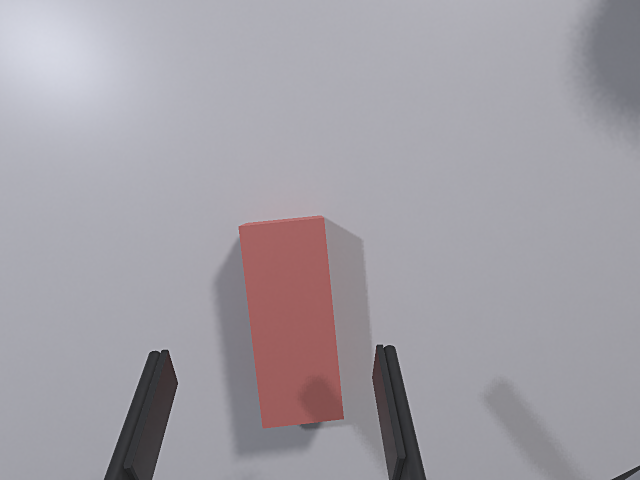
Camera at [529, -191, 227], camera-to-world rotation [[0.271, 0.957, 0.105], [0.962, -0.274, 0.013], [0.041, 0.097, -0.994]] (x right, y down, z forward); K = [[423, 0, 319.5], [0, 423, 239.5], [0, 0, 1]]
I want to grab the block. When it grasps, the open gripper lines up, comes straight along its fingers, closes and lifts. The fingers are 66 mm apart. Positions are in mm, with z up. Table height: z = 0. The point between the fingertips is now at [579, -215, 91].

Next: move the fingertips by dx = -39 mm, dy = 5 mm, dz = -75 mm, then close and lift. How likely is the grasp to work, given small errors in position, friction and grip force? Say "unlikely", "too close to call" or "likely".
likely

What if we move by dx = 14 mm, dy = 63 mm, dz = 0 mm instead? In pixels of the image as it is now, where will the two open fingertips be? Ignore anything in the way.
[370, 353] and [564, 348]
